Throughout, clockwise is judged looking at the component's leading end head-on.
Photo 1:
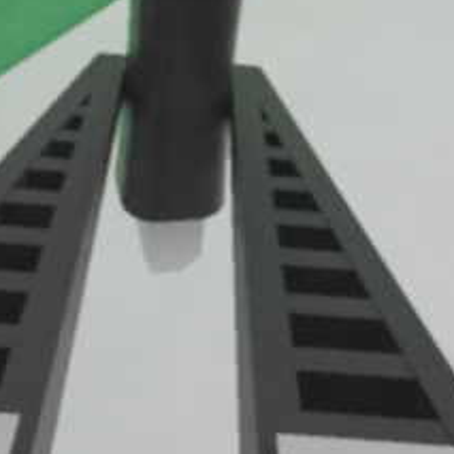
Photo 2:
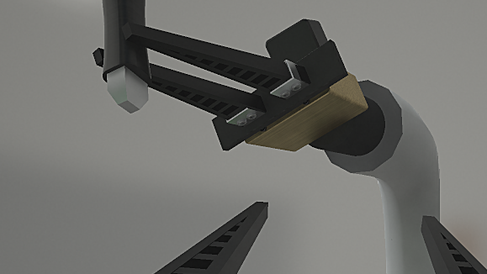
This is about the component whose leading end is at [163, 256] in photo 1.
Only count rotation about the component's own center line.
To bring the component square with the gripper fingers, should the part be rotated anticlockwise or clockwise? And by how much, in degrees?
13° anticlockwise
